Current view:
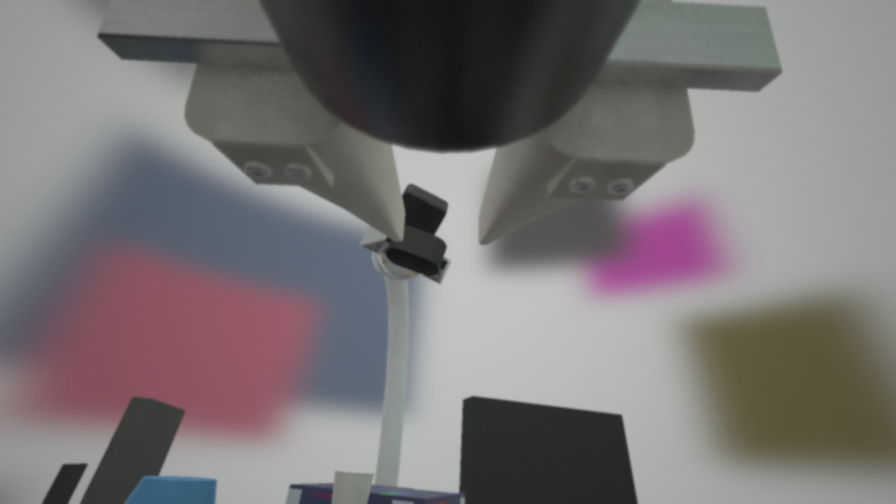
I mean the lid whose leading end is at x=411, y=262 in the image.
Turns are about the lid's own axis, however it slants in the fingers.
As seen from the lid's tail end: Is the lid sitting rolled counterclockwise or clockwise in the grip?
Clockwise
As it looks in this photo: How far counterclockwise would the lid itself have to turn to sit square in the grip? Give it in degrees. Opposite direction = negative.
-13
